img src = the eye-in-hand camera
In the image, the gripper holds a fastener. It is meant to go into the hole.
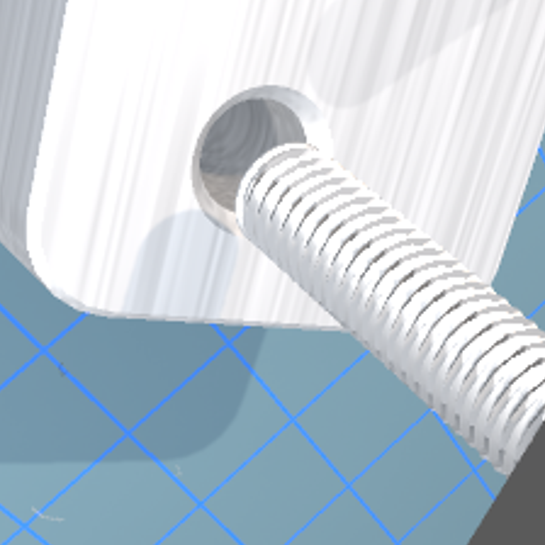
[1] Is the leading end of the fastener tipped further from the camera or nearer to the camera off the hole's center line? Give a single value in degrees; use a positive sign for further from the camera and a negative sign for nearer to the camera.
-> -6

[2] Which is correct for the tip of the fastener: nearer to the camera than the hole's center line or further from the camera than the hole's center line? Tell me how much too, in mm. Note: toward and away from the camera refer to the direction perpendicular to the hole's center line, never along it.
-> Nearer, 4.6 mm

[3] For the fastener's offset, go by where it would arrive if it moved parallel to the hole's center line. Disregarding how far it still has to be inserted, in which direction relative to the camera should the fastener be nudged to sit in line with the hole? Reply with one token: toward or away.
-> away

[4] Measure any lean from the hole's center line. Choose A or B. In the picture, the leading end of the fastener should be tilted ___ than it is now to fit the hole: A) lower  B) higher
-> A

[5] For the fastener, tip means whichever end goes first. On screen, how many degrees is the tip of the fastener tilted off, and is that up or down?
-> 4°, up

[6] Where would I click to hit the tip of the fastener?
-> [284, 193]

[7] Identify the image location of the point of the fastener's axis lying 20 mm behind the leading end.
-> [398, 293]

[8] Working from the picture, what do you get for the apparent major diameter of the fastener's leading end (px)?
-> 114 px

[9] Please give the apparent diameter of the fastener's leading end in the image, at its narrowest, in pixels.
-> 88 px

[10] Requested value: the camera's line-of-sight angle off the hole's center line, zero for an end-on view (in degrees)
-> 35°

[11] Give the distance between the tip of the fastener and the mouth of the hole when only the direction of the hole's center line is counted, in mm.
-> 11.9 mm

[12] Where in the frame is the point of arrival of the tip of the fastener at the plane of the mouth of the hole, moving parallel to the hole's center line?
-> [226, 152]
